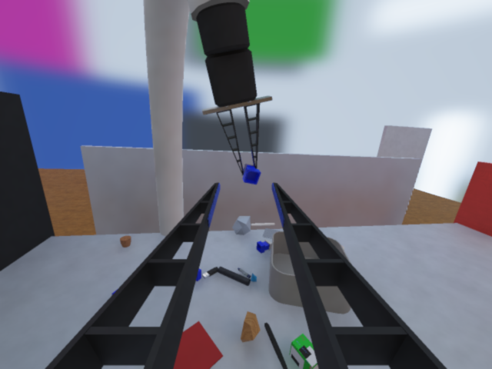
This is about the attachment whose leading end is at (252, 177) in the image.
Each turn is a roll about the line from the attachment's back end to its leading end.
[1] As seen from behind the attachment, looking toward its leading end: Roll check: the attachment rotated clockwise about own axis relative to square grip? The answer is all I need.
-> no
